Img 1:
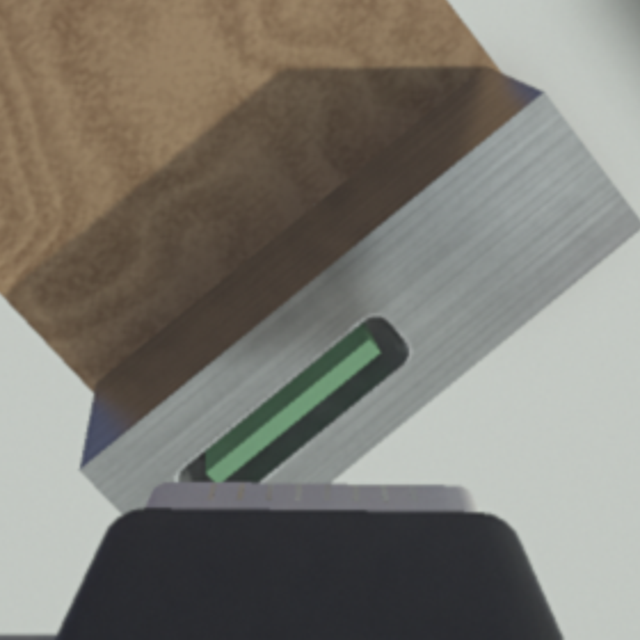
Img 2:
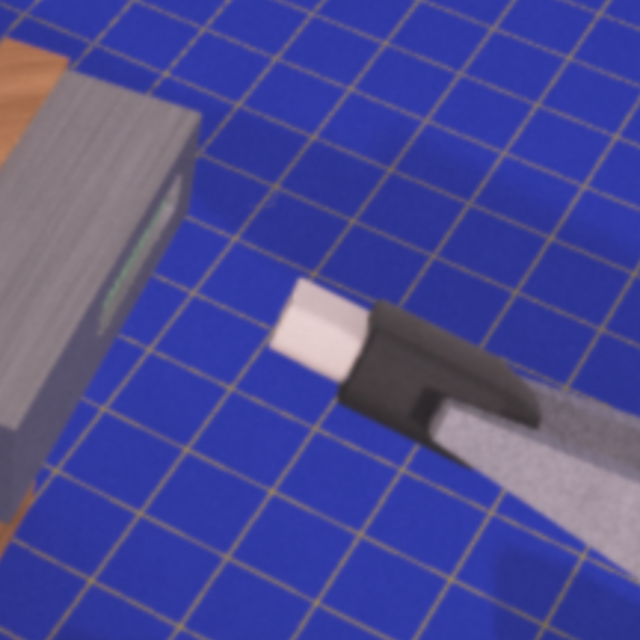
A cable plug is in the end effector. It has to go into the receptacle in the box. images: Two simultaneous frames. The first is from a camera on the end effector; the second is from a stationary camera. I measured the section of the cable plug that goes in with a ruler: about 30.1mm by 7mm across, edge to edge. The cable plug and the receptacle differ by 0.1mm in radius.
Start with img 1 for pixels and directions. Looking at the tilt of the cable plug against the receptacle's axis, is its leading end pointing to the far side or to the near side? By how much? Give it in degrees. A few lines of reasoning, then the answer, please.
Leading end at [312, 520]
10 mm back along its center line: [311, 573]
If it were straight, that would be at [328, 590]
The difference has a component of 19.2 px to the near side
At about 10.97 px/mm, that's 19.2 / 10.97 = 1.8 mm
Its back end leans asin(1.8 / 10) = 10° that way, so its leading end points to the far side
So: 10 degrees to the far side
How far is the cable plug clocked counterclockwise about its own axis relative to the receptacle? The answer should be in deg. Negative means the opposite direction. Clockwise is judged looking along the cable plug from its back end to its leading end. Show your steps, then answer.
Across its leading end, its midline runs from [149, 518] to [475, 522]
Matched to the receptacle, that would run from [185, 623] to [439, 417]
So it's rolled about 40° clockwise
So: -40
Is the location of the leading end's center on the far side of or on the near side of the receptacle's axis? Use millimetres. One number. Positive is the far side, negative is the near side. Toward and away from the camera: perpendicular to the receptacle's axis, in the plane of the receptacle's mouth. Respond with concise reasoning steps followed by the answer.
Img 1: leading end at [312, 520], receptacle at [294, 415]
Img 2: leading end at [284, 310], receptacle at [140, 253]
Let g be the gap along the axis, d the offset away from img 1's camera, and s the offset to the right in img 1
s ≈ -0.6 mm
In img 1 it looks 9.3 mm out along the axis: 0.47 g + 0.89 d = 9.3
In img 2 it looks 21.9 mm out along the axis: 0.98 g - 0.07 d - 0.19 s = 21.9
Solving: g = 22.1 mm, d = -1.2 mm
So: -1.2
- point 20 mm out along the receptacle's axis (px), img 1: [317, 516]
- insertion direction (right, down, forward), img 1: [-0.14, -0.15, 0.98]
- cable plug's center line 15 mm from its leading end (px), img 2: [380, 358]
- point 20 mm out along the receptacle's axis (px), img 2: [271, 299]
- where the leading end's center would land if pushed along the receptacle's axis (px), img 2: [140, 259]
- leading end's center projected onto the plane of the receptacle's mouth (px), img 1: [287, 407]
